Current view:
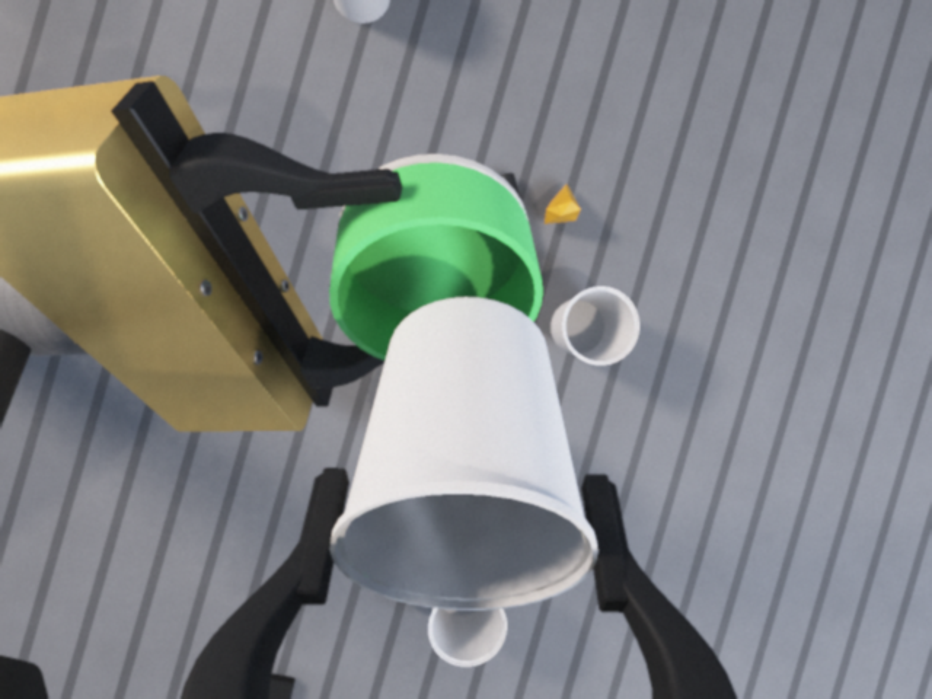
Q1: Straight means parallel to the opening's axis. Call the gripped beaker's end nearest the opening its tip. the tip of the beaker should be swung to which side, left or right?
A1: left
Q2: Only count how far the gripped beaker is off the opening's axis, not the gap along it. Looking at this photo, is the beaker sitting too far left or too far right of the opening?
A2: It's sitting too far right.
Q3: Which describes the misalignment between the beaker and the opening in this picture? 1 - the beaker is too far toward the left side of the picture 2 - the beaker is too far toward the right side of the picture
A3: 2
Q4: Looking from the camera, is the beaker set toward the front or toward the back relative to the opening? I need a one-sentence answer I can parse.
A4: It is set toward the back.
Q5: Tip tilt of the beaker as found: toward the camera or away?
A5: As found, the tip is tilted 6° away from the camera.
